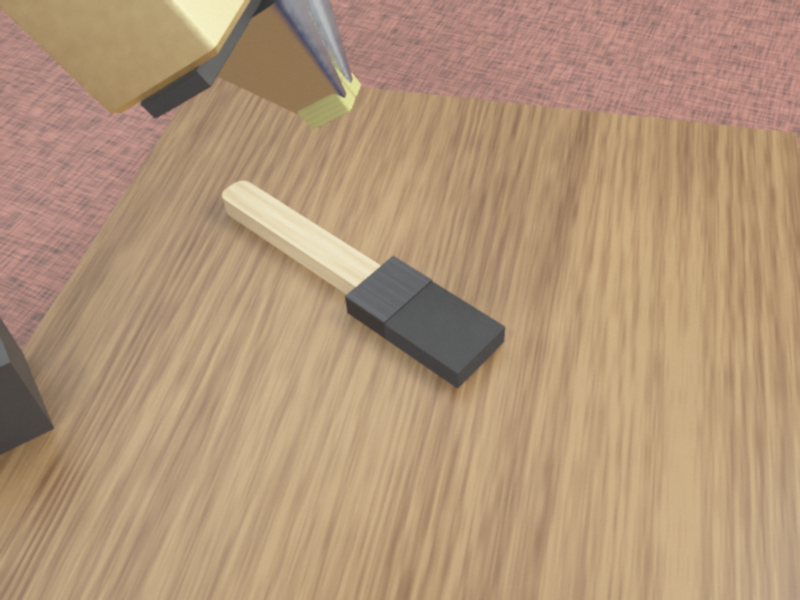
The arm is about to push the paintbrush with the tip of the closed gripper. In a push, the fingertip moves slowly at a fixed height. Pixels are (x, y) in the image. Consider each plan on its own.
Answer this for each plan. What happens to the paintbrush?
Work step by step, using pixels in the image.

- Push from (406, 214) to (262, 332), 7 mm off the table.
Center of mass: (363, 280)
Looking along the push, its line passes 14 mm right of the center of mass.
Pushing on the right turns it counterclockwise.
Answer: It slides, and turns counterclockwise by about 50° (seen from above).

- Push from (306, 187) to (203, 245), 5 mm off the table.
Center of mass: (363, 280)
Looking along the push, its line passes 78 mm right of the center of mass.
Pushing on the right turns it counterclockwise.
Answer: It slides, and turns counterclockwise by about 25° (seen from above).

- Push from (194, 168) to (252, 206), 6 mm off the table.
Center of mass: (363, 280)
The line of the push goes through the center of mass.
That leaves almost no lever to turn it.
Answer: It slides along with almost no turn.

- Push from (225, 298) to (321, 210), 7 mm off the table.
Center of mass: (363, 280)
Looking along the push, its line passes 50 mm left of the center of mass.
Pushing on the left turns it clockwise.
Answer: It slides, and turns clockwise by about 25° (seen from above).

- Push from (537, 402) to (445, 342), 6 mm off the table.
Center of mass: (363, 280)
Looking along the push, its line passes 4 mm left of the center of mass.
That leaves almost no lever to turn it.
Answer: It slides along with almost no turn.
